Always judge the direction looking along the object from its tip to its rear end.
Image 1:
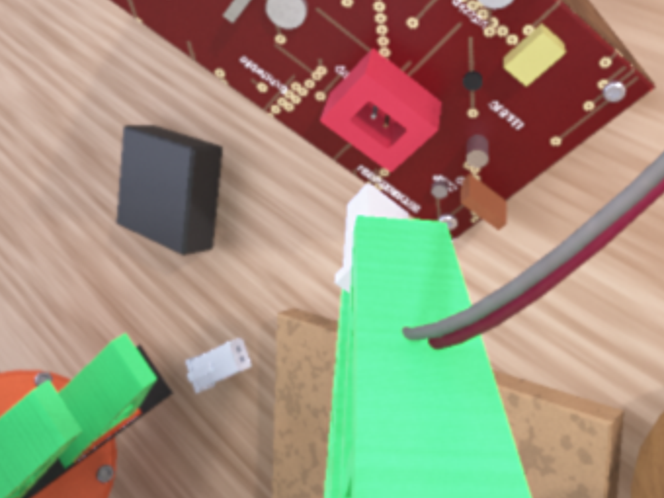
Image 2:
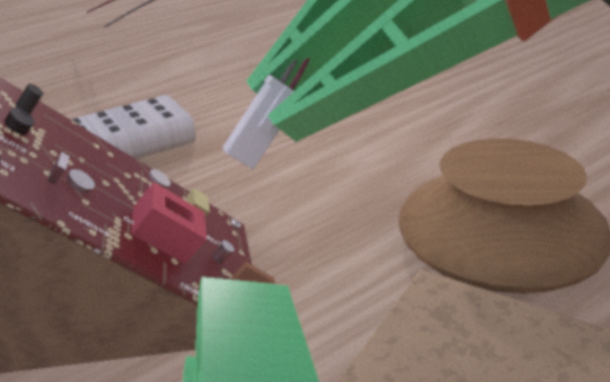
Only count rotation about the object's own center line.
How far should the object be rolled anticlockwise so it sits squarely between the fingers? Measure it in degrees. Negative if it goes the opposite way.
-32
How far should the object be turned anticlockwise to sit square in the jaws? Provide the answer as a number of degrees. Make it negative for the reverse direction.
-32
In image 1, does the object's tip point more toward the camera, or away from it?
away
